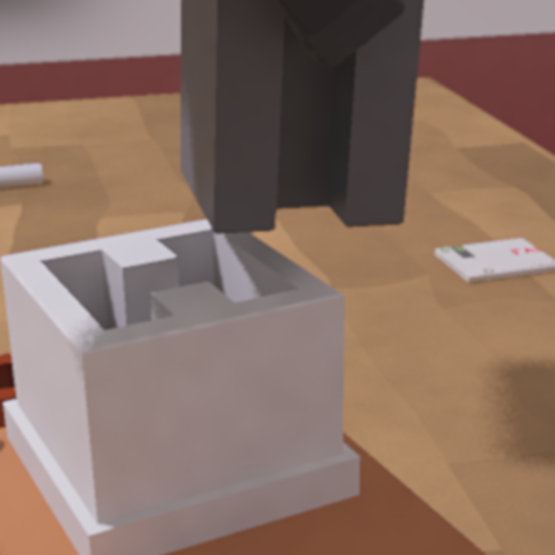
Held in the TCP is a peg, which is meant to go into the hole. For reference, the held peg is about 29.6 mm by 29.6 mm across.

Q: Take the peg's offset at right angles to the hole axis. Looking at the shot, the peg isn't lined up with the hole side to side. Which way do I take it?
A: Left
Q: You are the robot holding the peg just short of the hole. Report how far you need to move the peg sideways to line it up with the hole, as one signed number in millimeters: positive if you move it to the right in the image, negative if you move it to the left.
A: -20 mm
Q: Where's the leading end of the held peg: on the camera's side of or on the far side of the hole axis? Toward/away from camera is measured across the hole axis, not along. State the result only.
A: far side
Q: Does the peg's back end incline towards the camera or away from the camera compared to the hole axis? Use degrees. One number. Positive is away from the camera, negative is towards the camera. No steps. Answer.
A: -1
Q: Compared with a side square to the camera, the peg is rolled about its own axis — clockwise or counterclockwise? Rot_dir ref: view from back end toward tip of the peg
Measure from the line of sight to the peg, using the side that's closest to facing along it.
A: counterclockwise
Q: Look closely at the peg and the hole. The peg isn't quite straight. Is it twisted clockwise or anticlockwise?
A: clockwise
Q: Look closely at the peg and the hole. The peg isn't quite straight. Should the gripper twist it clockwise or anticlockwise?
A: anticlockwise
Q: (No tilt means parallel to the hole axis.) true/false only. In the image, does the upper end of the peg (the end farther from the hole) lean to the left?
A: false
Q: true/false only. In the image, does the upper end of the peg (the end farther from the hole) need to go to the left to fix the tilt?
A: true
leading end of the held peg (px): (286, 198)
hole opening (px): (164, 274)
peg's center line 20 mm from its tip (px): (291, 75)
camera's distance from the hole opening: 17.9 cm
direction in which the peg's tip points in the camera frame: [-0.03, 0.90, 0.43]
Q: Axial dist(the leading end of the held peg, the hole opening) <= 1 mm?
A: no
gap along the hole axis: 8 mm
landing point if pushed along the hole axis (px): (286, 246)
